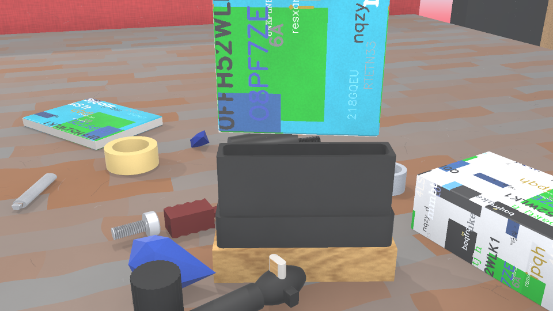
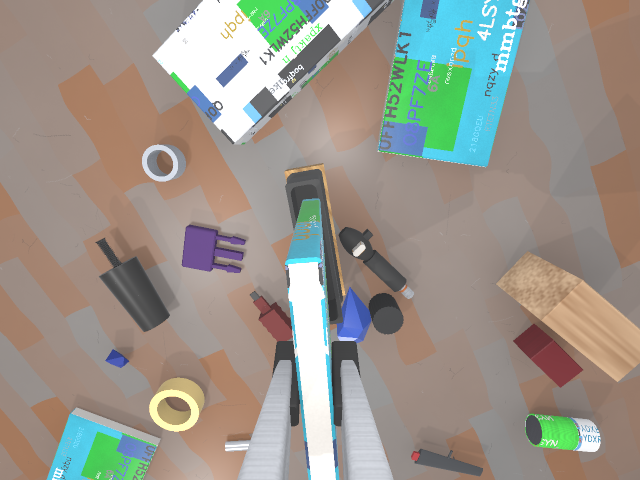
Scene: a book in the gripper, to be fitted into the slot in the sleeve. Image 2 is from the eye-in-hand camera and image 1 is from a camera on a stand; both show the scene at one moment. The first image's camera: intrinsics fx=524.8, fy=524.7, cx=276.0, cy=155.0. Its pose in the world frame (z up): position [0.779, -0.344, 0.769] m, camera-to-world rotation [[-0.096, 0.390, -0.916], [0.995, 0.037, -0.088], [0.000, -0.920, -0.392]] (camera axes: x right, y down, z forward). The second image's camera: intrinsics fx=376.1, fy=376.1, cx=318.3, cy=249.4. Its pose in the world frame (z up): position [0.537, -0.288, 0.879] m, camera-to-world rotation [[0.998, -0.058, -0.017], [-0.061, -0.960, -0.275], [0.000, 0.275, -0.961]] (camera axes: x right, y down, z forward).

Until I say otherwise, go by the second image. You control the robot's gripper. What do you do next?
Twist the book 5° counterclockwise, as seen from its back end. Shift the book 3.8 mm closer to the camera. Then slide it straight in.
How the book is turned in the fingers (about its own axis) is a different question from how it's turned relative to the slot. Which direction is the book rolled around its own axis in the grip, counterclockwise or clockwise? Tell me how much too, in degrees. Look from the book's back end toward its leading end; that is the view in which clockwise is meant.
counterclockwise, 5°
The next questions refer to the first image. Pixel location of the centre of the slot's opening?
(305, 149)
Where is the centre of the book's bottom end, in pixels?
(298, 131)
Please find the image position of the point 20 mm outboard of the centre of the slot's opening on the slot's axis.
(306, 112)
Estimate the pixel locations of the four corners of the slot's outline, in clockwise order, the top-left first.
(223, 144), (385, 143), (391, 154), (221, 155)
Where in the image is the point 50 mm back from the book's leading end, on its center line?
(299, 31)
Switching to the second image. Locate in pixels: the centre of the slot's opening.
(315, 257)
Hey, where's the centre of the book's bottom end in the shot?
(316, 268)
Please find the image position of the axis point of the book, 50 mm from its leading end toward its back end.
(316, 305)
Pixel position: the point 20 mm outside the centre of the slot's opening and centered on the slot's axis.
(315, 268)
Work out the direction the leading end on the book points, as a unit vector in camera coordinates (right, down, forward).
[0.00, -0.28, 0.96]
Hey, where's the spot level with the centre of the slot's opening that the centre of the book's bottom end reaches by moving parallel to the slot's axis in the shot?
(317, 263)
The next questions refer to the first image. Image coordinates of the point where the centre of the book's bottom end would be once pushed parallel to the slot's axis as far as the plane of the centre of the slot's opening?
(297, 149)
